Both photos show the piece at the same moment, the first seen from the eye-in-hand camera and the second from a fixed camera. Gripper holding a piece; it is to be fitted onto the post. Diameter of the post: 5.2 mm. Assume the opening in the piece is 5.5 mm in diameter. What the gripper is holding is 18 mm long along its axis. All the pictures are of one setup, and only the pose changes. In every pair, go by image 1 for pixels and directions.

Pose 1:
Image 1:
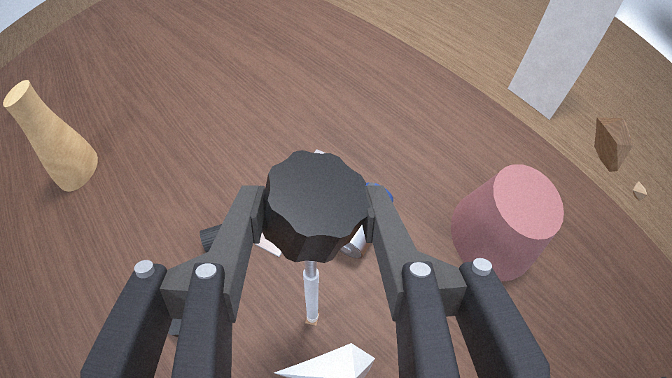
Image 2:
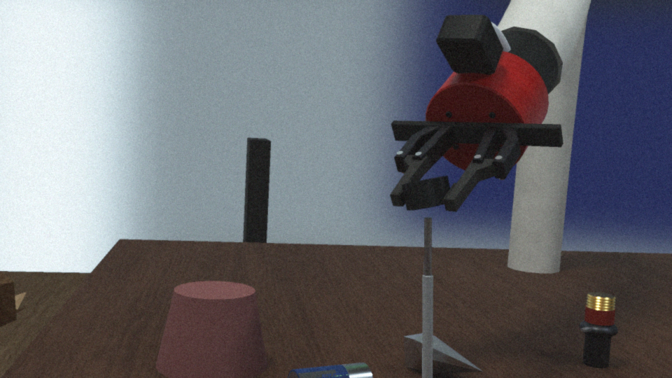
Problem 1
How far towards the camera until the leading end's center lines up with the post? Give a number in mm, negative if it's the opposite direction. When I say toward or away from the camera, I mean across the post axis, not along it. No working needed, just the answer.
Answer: -1
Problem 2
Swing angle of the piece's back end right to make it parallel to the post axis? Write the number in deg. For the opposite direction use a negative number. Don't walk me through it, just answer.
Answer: -13.0
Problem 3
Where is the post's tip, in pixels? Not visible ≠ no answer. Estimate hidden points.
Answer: (309, 230)
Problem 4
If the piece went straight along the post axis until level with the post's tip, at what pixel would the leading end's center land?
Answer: (307, 232)

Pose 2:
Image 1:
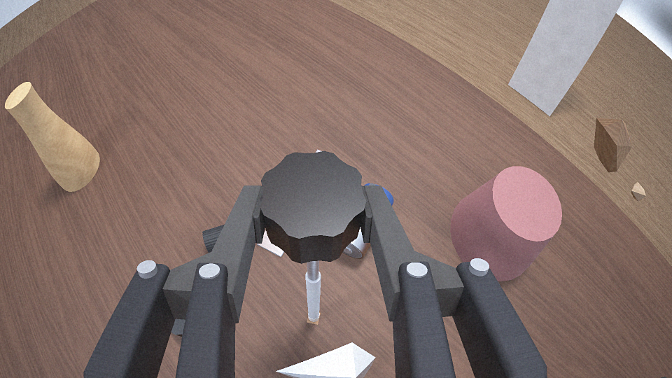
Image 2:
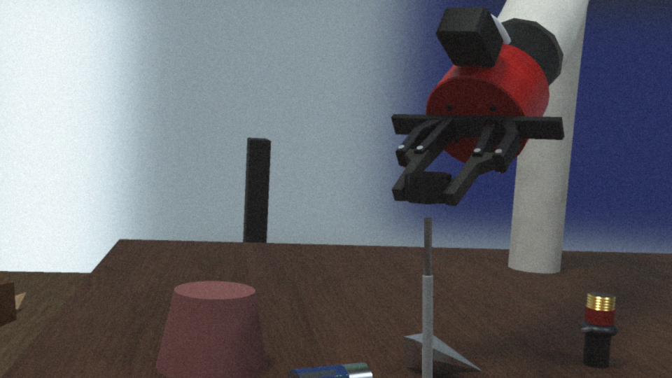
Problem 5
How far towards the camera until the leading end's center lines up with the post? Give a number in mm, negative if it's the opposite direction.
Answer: 0
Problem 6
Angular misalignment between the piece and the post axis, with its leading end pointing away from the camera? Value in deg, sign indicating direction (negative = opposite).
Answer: 0.0
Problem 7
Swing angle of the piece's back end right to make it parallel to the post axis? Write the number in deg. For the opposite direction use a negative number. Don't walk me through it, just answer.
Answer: 0.0
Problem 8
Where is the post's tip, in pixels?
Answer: (312, 237)
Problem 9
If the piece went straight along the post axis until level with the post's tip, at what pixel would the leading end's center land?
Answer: (312, 237)

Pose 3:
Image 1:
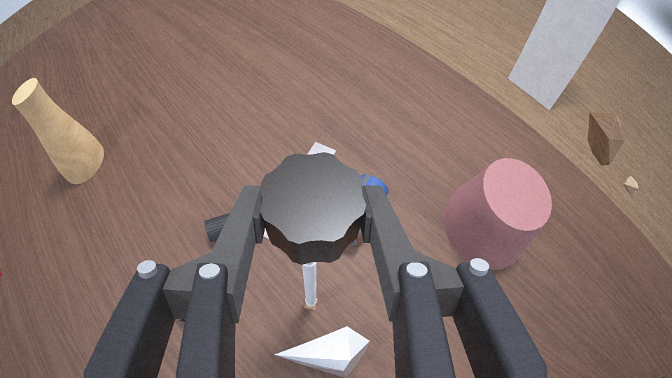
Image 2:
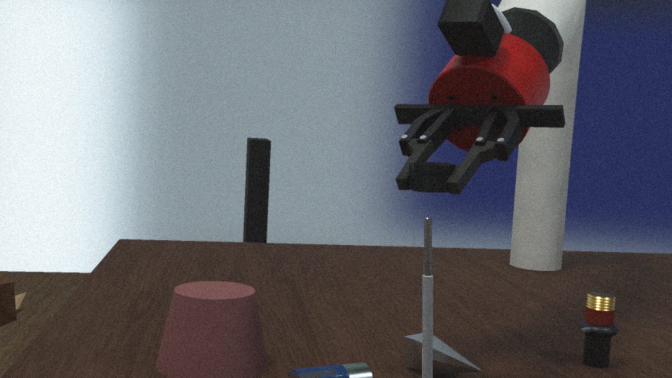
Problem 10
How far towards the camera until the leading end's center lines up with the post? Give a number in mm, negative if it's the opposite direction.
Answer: -9
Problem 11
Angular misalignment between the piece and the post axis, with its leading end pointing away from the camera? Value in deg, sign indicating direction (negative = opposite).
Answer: +2.3
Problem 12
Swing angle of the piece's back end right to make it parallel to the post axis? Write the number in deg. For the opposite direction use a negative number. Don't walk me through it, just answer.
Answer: +0.3
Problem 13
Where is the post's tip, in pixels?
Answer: (307, 221)
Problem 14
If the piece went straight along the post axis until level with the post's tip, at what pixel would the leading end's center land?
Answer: (313, 243)

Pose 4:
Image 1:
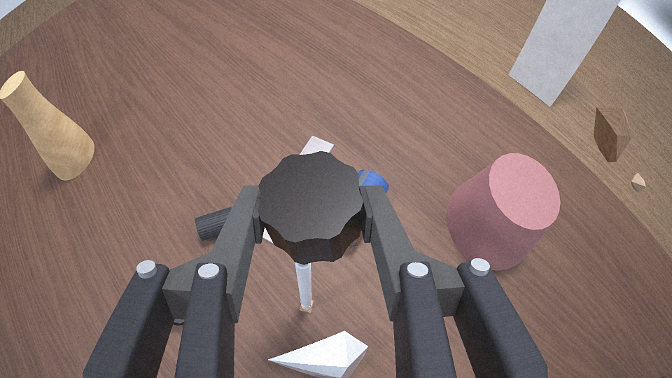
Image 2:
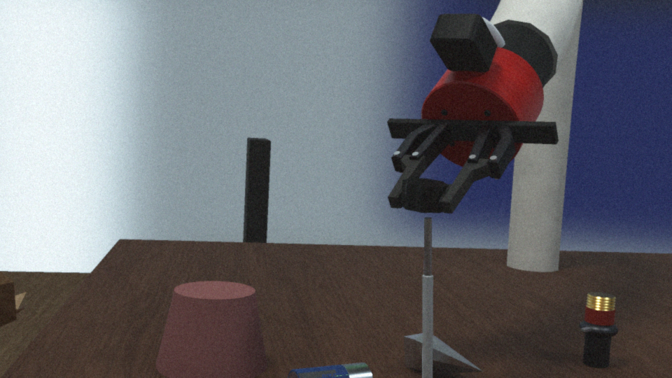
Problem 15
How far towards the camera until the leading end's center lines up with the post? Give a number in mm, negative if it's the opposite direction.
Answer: -3
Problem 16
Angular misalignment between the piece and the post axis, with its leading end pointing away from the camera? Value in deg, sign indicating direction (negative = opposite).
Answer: +0.1
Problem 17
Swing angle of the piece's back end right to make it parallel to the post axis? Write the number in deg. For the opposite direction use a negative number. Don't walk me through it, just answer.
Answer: +6.1
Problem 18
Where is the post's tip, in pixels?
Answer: (299, 220)
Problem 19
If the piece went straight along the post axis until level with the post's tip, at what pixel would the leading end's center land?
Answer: (315, 229)

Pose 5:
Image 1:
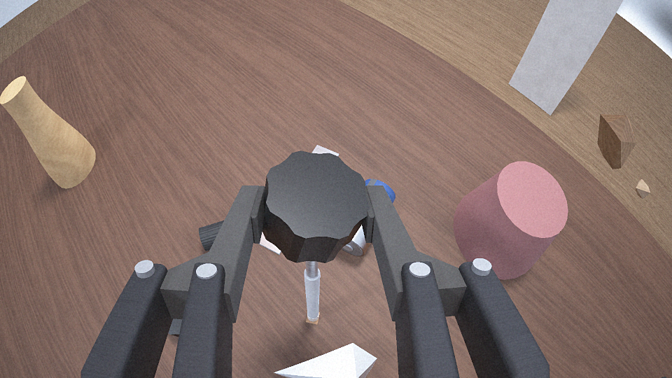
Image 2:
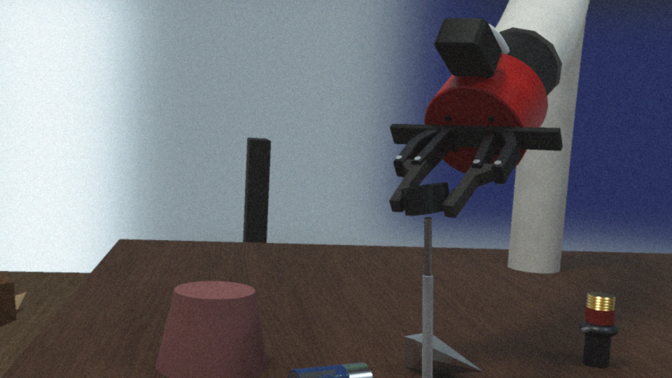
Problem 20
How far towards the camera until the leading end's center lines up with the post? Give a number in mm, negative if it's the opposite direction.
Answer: +1
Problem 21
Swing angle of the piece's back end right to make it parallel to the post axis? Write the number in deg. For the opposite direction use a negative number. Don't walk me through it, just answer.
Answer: -10.7
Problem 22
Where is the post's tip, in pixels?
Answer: (311, 231)
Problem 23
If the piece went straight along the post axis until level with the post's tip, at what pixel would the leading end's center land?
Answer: (308, 227)

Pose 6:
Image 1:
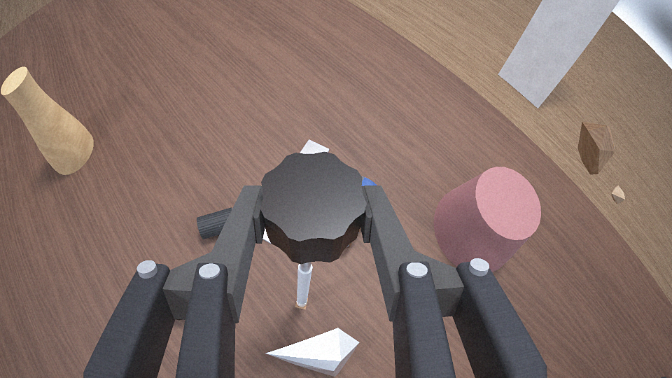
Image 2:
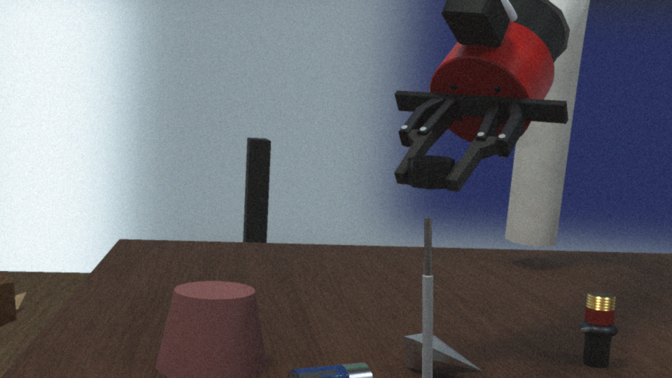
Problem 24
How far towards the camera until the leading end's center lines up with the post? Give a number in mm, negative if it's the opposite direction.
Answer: -4
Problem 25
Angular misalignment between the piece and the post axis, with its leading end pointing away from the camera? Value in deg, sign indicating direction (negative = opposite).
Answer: -1.6
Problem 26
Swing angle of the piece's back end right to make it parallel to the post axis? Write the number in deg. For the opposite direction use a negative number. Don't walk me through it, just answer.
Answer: +2.9
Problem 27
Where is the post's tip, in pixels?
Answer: (308, 235)
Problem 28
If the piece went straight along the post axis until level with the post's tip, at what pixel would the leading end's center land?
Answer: (309, 245)
